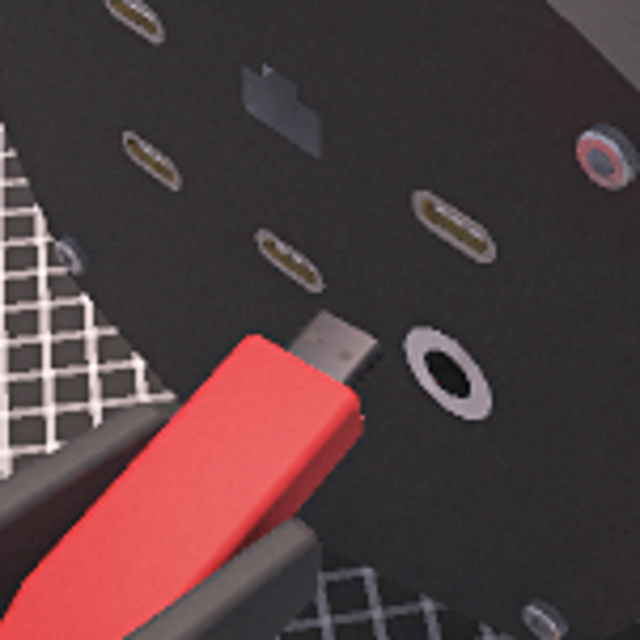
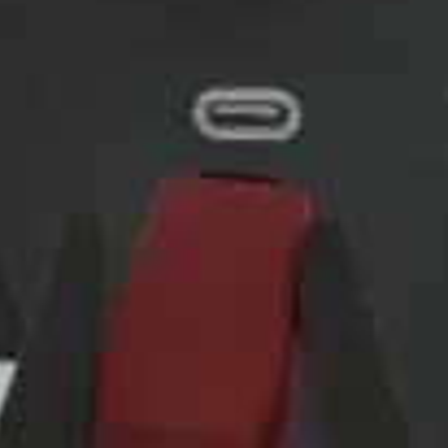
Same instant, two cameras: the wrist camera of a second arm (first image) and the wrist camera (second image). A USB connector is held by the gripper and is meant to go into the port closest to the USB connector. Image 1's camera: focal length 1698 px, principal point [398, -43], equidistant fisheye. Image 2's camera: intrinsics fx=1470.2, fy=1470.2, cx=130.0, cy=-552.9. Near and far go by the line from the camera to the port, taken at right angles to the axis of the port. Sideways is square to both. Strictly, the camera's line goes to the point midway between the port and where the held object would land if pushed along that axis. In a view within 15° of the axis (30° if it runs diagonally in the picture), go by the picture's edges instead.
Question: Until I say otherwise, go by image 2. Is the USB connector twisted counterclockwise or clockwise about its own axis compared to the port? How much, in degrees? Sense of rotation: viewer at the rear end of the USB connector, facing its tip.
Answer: 0°

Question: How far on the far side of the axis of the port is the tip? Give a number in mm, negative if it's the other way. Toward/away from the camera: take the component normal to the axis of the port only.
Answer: -1.2

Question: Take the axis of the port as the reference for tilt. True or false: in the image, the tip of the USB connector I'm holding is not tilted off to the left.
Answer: True

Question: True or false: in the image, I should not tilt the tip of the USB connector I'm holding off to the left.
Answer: False

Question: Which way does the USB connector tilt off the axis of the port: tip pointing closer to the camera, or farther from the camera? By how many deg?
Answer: Farther, 7°

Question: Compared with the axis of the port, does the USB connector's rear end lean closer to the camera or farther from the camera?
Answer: Closer

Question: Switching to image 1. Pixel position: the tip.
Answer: [351, 329]

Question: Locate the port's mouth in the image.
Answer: [453, 226]

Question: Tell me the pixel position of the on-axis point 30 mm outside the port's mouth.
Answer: [239, 398]

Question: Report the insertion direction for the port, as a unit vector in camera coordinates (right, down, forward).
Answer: [0.68, -0.45, 0.58]

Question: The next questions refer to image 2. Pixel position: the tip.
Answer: [240, 186]

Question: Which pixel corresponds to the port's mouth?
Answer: [247, 114]

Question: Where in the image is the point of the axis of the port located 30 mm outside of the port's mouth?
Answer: [257, 288]

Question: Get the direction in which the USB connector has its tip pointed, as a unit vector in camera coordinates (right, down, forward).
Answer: [0.17, 0.08, 0.98]

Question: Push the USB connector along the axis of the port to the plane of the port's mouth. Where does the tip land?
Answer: [236, 103]

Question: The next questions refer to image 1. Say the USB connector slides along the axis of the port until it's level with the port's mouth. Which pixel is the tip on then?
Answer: [461, 239]

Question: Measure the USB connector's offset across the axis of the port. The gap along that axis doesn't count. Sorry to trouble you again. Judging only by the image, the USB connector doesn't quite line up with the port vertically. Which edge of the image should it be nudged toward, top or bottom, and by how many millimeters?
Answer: Top, 1.5 mm

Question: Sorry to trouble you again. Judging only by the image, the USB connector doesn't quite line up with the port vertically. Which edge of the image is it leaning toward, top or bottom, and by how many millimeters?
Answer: Bottom, 1.5 mm
